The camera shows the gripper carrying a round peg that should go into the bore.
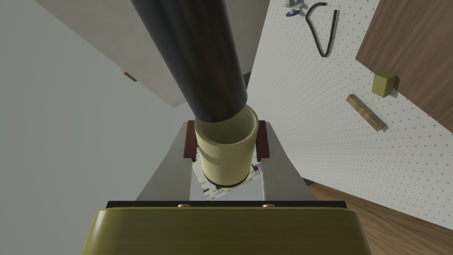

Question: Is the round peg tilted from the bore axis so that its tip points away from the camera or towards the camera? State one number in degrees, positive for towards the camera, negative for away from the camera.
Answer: 1
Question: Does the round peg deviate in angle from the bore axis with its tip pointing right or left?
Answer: right
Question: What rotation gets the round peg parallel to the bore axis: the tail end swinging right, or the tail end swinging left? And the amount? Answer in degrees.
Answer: right, 15°
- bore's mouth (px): (226, 120)
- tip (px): (219, 100)
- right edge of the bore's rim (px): (252, 120)
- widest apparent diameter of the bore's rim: 52 px
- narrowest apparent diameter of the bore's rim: 39 px
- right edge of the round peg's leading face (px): (247, 94)
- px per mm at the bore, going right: 1.9
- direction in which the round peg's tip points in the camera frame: [0.26, 0.63, 0.73]
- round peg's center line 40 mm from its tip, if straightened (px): (215, 8)
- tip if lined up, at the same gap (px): (226, 100)
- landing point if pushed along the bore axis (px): (220, 120)
